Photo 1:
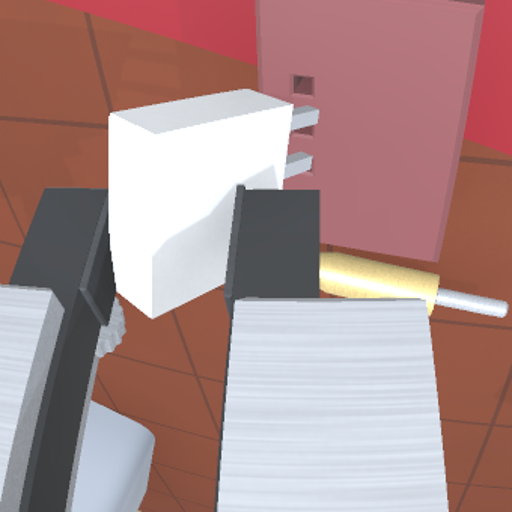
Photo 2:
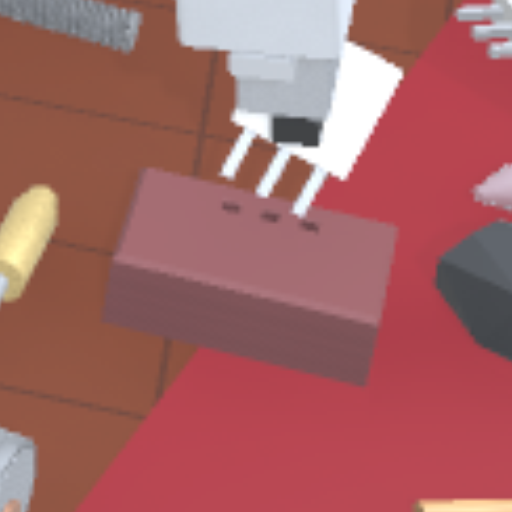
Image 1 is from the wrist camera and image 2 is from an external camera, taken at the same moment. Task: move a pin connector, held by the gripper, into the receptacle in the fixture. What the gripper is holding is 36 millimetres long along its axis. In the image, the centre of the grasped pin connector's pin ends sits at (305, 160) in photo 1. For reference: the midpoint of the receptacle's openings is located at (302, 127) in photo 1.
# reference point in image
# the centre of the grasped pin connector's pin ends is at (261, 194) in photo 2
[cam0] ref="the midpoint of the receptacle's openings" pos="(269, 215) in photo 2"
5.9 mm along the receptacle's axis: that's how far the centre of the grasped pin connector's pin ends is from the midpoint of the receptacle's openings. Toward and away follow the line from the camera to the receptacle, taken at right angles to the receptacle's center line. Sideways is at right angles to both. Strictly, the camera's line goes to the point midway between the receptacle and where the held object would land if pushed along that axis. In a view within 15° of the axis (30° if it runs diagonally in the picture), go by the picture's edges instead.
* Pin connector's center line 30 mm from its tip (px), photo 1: (163, 208)
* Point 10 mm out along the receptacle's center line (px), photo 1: (286, 160)
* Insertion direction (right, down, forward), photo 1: [0.24, -0.57, 0.79]
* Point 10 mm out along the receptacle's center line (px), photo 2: (277, 175)
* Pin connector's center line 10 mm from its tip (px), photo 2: (284, 151)
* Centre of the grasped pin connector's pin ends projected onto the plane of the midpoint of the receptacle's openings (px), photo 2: (256, 217)
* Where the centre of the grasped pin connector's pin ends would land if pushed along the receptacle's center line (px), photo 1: (314, 141)

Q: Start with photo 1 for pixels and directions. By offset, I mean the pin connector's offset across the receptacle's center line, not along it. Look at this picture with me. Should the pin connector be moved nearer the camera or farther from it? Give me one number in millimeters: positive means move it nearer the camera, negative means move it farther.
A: +1 mm

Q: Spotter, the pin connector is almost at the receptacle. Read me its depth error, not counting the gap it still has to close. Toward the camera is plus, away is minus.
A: -1 mm

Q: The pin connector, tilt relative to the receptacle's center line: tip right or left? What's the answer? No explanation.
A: Right

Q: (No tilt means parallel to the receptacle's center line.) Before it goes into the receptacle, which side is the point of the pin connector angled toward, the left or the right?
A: It's angled toward the right.

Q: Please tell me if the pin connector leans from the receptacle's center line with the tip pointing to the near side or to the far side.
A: Far side

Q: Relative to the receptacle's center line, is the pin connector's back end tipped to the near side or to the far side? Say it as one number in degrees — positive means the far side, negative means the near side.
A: -8

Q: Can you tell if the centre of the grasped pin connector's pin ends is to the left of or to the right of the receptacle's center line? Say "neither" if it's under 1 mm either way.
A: Right

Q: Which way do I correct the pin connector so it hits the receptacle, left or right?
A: left

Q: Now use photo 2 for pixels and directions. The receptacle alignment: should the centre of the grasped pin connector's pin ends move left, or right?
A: Right

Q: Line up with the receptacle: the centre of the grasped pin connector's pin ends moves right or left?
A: Right

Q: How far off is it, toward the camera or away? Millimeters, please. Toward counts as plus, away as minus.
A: +2 mm

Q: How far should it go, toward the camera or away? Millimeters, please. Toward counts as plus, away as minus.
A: -2 mm
